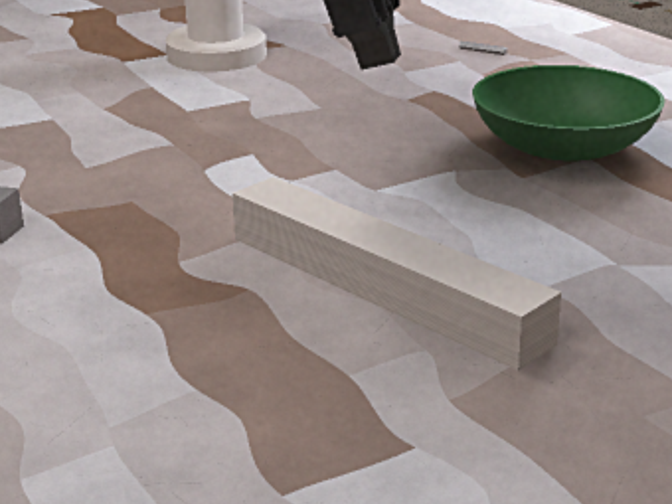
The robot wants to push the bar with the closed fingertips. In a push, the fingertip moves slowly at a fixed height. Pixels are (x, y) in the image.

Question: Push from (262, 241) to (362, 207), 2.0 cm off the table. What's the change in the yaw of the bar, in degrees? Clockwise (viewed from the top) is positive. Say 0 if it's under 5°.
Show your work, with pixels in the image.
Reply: In the image, it goes mostly right.
The center of mass is at (382, 263). Projected to the push's height, it's at (382, 256).
The push's line passes above the center of mass.
Pushing right, above the center of mass, turns it clockwise.
Answer: 31
